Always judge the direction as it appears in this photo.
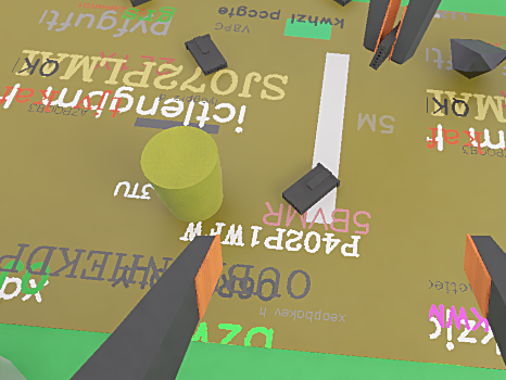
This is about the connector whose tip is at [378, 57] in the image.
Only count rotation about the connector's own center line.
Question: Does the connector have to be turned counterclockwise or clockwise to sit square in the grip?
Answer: counterclockwise
